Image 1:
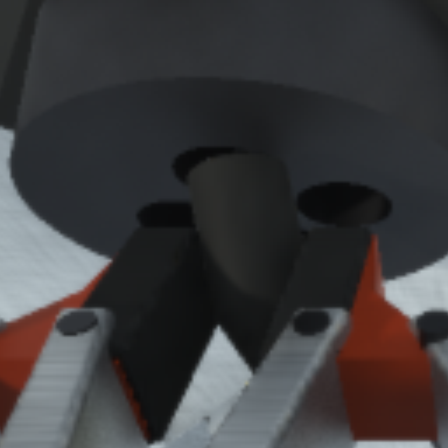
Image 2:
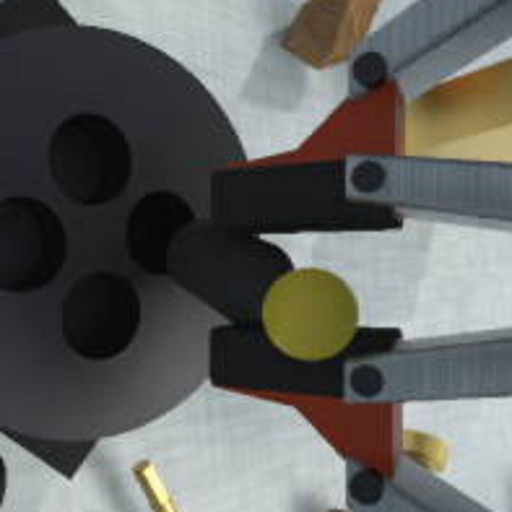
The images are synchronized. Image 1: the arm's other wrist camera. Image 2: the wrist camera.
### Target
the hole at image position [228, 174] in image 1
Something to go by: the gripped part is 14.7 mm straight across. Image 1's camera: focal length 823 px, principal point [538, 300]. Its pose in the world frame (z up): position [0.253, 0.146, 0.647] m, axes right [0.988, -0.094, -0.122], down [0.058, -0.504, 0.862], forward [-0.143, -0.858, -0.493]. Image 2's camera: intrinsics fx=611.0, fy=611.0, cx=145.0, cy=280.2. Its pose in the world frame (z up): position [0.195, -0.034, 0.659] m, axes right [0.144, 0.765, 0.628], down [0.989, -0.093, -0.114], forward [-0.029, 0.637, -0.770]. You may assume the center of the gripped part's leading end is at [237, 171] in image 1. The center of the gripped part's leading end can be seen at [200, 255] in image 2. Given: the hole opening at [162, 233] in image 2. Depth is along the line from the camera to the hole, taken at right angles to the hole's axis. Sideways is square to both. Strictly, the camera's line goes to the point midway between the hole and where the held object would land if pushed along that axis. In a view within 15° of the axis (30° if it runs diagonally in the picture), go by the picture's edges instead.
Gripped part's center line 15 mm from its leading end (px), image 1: [256, 263]
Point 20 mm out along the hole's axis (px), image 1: [218, 288]
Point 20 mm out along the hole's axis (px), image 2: [226, 233]
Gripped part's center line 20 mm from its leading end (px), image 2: [249, 281]
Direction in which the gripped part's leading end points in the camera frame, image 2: [-0.34, -0.26, 0.90]
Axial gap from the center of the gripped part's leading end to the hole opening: 0.0036 m
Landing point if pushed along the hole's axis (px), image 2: [189, 254]
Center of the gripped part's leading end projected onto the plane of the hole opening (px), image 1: [239, 151]

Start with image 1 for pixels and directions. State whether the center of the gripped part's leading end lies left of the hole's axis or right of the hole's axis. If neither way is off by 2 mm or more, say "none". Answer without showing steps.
none

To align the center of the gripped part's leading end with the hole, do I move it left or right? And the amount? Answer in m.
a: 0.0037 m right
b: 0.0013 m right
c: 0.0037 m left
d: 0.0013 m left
d

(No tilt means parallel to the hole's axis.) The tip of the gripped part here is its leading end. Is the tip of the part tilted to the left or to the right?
The tip is tilted to the left.

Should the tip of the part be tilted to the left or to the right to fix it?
The tip should be tilted to the right.

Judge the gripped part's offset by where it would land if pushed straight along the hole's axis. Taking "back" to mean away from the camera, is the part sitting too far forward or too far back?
too far forward

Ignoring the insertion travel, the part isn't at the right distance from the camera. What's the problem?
It's too close to the camera.

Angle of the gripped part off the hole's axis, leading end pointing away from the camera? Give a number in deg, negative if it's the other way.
-5

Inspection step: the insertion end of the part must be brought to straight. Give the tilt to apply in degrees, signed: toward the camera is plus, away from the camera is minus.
-5°
